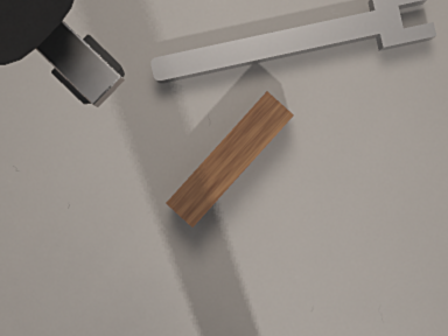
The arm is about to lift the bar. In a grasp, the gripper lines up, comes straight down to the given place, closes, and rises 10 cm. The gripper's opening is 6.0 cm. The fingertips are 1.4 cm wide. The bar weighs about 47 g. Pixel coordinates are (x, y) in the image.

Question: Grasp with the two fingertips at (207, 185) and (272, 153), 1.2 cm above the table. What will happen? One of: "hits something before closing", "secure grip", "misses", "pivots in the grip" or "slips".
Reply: hits something before closing
